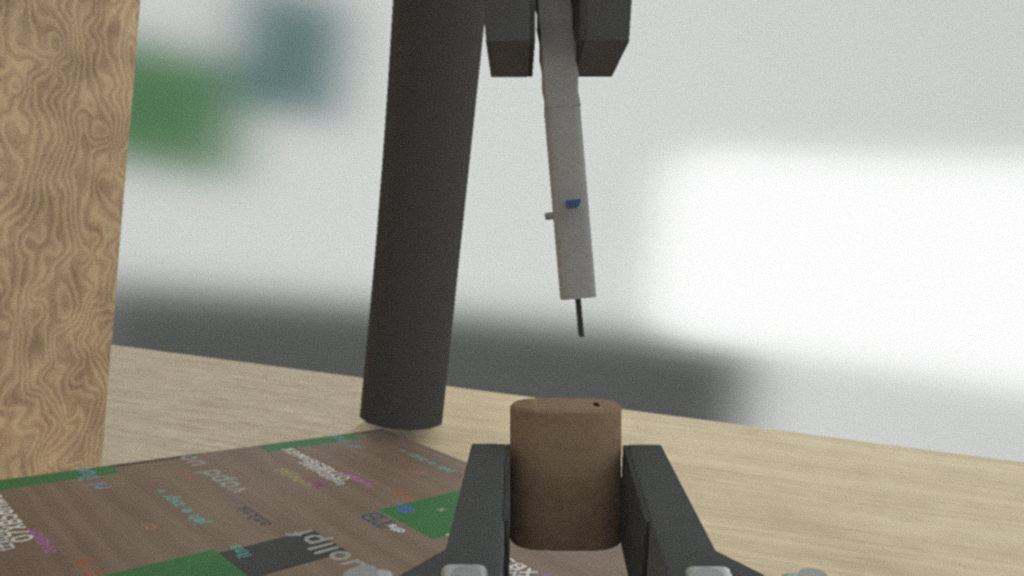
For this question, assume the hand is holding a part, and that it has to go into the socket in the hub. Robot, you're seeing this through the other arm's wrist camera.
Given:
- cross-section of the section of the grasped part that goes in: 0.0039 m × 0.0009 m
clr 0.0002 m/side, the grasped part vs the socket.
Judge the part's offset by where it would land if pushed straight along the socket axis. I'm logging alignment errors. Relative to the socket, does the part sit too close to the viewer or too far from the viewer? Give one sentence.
It sits too close to the viewer.

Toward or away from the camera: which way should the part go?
Away from the camera

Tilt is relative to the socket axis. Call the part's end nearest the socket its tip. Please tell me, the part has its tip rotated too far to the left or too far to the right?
Too far to the right.

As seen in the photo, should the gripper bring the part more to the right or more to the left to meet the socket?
It should bring it more to the right.

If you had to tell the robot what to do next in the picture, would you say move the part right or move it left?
I'd say move it right.

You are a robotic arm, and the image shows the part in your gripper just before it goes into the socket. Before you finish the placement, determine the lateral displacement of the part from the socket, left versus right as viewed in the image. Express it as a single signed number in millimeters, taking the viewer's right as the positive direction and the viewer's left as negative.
-3.0 mm
